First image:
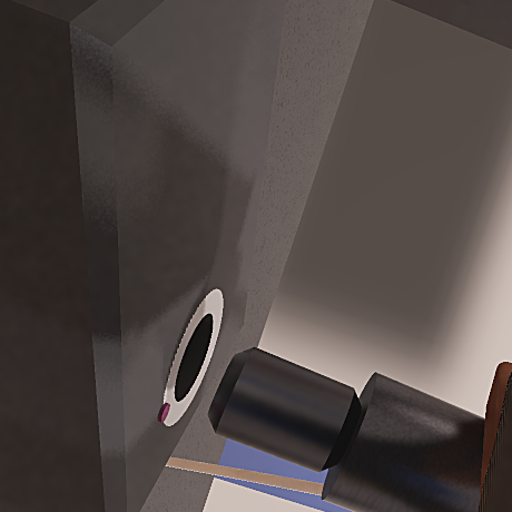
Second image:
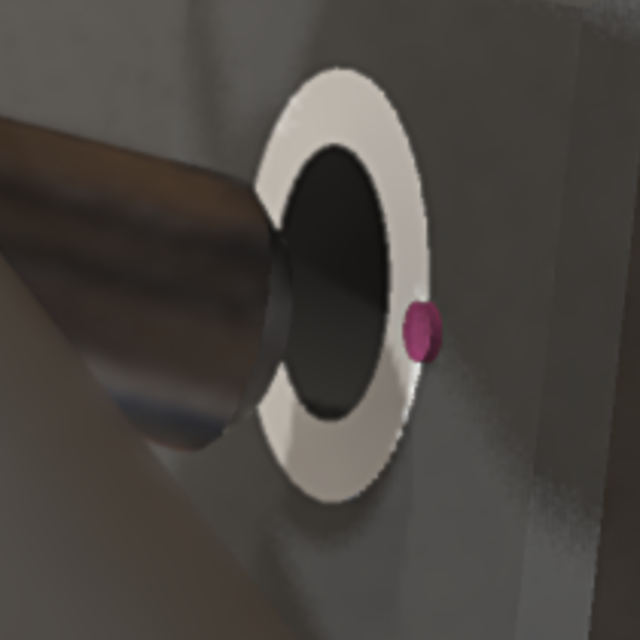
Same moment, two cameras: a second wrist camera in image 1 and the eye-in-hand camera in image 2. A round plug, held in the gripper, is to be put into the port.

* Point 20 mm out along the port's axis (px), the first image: (375, 416)
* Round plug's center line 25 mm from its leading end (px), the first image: (441, 471)
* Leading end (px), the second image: (248, 322)
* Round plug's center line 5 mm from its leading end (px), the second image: (110, 286)
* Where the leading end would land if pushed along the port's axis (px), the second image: (364, 335)
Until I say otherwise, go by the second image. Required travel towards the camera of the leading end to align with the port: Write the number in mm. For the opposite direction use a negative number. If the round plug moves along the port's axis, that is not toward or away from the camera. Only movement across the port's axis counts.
-2.9
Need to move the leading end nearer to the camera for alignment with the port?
No
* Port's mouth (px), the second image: (330, 281)
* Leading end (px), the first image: (221, 384)
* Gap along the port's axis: 4.1 mm
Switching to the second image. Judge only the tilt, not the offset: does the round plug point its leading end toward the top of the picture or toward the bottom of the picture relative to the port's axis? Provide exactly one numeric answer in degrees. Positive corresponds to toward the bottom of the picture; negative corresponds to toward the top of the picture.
8.0
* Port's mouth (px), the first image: (194, 357)
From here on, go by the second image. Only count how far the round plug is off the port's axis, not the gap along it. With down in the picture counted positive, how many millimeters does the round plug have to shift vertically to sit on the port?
-1.8 mm
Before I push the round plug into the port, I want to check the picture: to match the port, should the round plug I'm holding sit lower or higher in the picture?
higher
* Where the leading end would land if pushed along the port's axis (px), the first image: (181, 371)
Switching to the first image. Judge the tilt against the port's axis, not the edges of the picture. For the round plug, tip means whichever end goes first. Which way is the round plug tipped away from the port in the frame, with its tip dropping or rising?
rising
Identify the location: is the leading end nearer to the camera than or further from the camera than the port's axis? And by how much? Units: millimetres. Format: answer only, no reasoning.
Nearer, 2.9 mm
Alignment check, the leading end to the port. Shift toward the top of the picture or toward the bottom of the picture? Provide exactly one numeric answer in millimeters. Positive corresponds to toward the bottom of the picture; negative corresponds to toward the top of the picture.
-1.8
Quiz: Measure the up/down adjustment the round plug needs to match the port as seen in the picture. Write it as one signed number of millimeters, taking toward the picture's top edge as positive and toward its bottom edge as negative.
+1.8 mm
